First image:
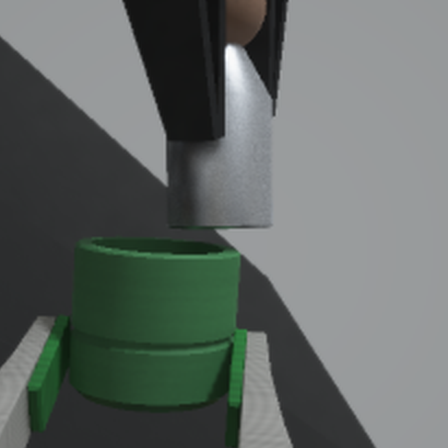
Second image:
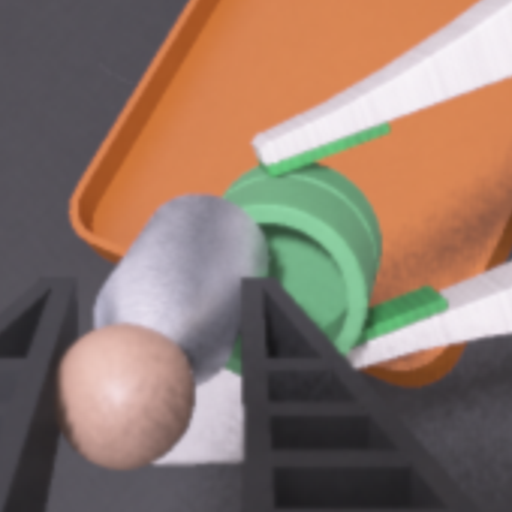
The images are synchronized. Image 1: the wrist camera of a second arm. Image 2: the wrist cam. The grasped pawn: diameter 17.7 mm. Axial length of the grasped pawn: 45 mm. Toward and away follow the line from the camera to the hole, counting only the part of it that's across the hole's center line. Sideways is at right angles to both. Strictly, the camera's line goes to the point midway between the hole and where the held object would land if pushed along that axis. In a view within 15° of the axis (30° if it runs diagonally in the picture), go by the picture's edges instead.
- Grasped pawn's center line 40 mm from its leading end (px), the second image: (116, 410)

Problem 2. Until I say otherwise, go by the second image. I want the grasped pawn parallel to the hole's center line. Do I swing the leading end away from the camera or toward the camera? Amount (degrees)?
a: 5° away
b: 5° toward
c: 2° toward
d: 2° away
a

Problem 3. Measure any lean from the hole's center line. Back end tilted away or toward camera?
away
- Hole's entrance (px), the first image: (158, 245)
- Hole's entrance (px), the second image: (270, 297)
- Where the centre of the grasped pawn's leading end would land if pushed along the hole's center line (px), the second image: (210, 244)
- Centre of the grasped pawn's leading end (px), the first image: (220, 227)
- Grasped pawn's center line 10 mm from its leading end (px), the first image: (219, 167)
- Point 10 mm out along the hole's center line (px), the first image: (162, 183)

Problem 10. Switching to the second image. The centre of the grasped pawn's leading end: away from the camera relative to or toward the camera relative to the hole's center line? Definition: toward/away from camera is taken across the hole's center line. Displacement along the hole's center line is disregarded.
Toward

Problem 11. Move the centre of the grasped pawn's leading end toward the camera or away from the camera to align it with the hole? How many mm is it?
Away, 3 mm
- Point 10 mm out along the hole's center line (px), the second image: (256, 325)
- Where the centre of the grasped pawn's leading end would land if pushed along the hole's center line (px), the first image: (218, 246)
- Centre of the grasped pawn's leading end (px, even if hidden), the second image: (205, 252)

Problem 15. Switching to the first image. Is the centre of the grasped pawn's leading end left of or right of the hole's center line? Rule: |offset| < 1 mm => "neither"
Right

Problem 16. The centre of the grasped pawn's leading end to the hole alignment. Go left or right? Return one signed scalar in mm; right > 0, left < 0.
-10
